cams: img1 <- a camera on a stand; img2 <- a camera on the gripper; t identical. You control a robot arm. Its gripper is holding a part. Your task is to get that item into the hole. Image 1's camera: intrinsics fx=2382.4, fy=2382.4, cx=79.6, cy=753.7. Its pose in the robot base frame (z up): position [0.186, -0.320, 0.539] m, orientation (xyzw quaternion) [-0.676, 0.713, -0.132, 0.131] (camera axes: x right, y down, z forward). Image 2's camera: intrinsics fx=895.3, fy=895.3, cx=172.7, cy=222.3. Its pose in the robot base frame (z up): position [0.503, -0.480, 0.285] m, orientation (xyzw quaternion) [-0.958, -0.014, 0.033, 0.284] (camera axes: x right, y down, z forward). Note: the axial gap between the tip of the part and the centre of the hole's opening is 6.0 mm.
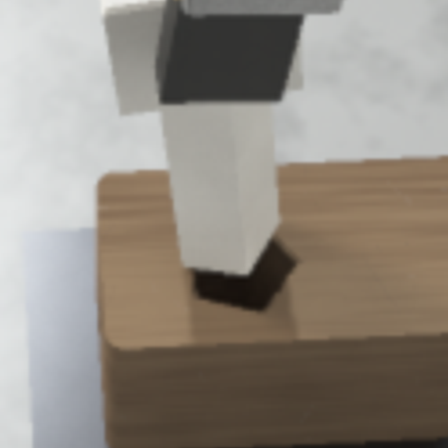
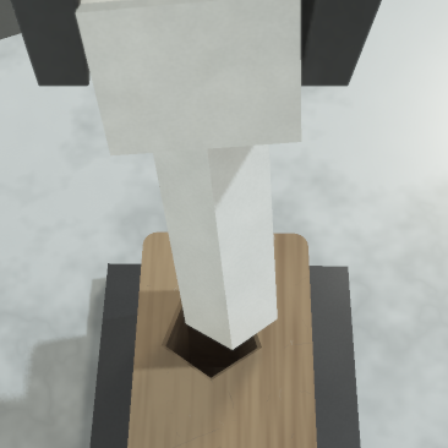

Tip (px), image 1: [223, 231]
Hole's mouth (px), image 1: [240, 264]
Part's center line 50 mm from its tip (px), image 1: [210, 113]
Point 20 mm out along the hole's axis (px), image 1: [245, 215]
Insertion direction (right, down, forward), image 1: [0.01, 0.37, 0.93]
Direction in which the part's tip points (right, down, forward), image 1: [0.11, 0.30, 0.95]
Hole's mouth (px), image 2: [211, 331]
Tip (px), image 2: [231, 309]
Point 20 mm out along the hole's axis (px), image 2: [210, 297]
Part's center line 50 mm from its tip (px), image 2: [216, 189]
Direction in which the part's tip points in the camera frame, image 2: [0.12, 0.63, 0.77]
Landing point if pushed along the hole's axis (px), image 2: [231, 319]
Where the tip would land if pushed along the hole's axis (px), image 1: [222, 246]

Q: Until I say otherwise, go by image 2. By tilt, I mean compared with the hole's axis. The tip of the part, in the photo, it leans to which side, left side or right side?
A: right

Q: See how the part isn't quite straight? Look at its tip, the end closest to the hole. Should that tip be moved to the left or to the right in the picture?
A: Left

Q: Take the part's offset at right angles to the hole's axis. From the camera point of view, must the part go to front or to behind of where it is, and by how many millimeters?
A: To front, 4 mm

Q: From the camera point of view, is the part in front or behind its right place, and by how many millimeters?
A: Behind, 4 mm

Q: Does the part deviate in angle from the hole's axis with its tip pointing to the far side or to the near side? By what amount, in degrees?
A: Near side, 6°

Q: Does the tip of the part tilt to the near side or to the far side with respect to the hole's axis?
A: Near side

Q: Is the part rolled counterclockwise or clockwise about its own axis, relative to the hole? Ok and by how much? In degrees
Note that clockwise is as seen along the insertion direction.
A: Counterclockwise, 2°

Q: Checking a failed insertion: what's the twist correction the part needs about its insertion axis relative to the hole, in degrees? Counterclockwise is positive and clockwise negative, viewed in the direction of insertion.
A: -2°

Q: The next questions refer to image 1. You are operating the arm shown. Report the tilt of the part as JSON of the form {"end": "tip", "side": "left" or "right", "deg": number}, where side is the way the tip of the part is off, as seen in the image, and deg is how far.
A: {"end": "tip", "side": "right", "deg": 6}
